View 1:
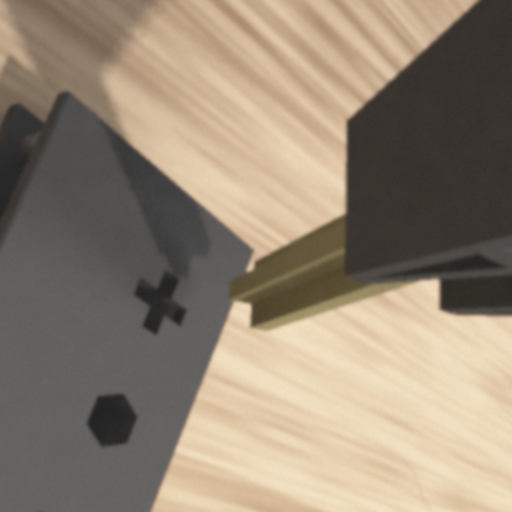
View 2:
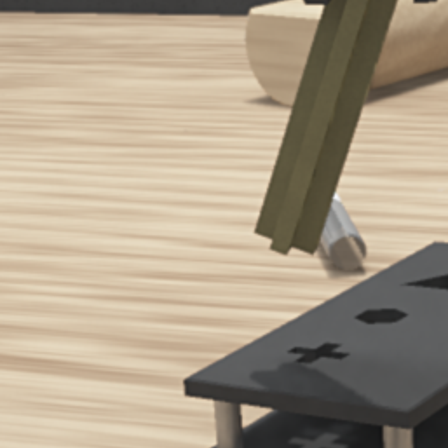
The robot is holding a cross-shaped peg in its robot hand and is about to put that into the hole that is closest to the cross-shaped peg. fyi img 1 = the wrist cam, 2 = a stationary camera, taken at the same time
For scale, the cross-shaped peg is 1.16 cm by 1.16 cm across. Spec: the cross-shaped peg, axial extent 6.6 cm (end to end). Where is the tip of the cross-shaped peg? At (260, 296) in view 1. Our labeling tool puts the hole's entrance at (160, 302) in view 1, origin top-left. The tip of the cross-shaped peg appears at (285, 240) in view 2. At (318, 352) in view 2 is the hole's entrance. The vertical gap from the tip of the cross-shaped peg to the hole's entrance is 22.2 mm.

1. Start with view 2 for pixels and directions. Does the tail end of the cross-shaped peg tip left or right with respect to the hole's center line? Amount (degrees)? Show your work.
Tip at (285, 240)
30 mm back along its center line: (332, 93)
If it were straight, that would be at (274, 78)
The difference has a component of 56.2 px right
At about 5.67 px/mm, that's 56.2 / 5.67 = 9.9 mm
Its tail end leans asin(9.9 / 30) = 19° that way, so its tip points left
Answer: 19° right

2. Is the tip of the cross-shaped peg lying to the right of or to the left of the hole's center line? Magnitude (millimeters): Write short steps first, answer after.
Tip at (285, 240), hole at (318, 352)
Gap along the axis ≈ 22.2 mm
Pushed straight in, it lands at (293, 356)
Its miss has a component of 25.5 px left
Scale that way ≈ 5.4 px/mm
Offset = 25.5 / 5.4 = 4.7 mm
Answer: 4.7 mm left

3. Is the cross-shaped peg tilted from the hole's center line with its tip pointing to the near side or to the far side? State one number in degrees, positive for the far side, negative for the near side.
11

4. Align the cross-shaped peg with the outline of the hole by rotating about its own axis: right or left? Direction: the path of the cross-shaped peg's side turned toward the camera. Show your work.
Across its tip, its midline runs from (255, 229) to (315, 252)
Matched to the hole, that would run from (259, 226) to (311, 255)
So it's rolled about 18° right
Answer: left

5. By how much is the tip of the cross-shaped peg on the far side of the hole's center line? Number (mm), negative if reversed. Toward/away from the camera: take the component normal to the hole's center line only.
-1.2

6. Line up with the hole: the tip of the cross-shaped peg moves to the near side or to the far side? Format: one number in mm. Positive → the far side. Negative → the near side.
1.2
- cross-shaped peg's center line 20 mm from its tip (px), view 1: (310, 275)
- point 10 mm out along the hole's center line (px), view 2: (315, 301)
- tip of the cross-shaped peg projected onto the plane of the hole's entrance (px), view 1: (180, 294)
